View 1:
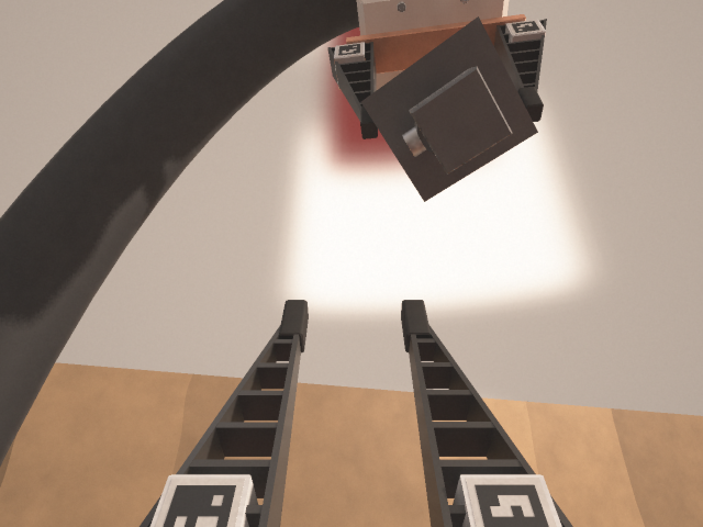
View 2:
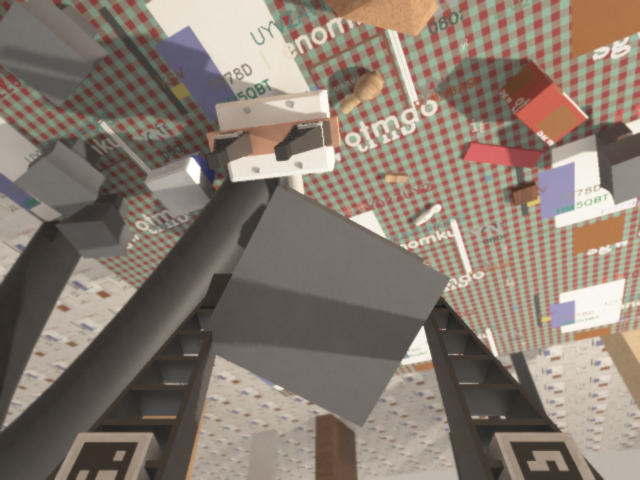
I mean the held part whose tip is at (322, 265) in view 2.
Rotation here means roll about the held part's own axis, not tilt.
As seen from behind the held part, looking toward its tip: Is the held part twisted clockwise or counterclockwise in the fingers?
Clockwise

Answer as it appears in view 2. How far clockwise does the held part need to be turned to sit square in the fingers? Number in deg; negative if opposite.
-28

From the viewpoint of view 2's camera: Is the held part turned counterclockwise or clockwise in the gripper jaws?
Clockwise
